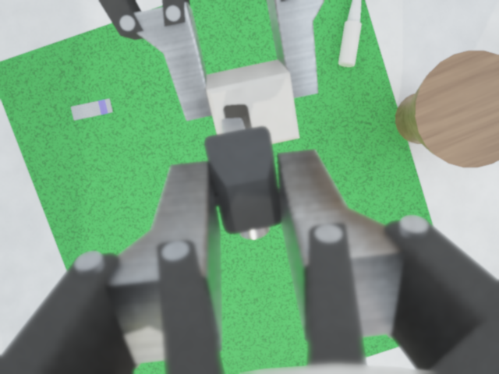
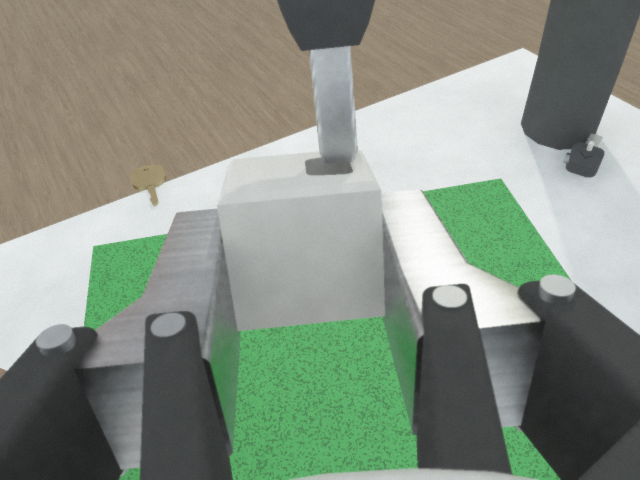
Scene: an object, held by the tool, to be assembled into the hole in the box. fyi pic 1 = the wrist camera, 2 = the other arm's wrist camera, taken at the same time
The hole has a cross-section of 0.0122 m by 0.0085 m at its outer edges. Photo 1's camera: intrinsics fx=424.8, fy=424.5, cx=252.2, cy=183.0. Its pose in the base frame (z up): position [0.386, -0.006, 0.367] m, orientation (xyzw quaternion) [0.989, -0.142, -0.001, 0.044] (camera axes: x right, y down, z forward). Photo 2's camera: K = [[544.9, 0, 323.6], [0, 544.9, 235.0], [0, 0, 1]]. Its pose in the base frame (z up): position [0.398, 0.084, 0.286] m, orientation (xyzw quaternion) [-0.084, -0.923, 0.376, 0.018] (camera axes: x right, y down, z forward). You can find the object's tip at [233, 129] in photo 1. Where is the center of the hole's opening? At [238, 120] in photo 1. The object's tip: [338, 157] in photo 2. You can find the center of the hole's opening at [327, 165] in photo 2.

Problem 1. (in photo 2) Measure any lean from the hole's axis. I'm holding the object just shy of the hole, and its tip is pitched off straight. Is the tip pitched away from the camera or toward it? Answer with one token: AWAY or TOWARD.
TOWARD
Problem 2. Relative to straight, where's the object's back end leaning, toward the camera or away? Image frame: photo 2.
It's leaning away from the camera.
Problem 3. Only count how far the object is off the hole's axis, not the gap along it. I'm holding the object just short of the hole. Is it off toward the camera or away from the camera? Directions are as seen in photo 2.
It's off away from the camera.
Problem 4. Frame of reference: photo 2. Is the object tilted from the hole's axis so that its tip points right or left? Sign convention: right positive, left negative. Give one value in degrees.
1.4
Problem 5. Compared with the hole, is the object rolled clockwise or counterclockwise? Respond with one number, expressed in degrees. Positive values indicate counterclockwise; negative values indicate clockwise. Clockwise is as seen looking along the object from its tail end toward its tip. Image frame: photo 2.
-1.8
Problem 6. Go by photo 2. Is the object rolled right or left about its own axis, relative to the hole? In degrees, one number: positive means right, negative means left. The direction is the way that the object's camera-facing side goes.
-1.8
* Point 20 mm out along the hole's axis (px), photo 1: [242, 140]
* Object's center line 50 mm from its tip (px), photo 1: [251, 206]
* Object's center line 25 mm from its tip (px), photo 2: [326, 19]
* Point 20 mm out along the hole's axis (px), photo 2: [320, 55]
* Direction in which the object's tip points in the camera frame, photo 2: [0.10, 0.93, 0.36]
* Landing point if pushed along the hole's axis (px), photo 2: [338, 160]
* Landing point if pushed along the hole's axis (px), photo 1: [233, 129]
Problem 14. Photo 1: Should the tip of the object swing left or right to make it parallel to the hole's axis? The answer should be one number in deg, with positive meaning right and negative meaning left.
1.2
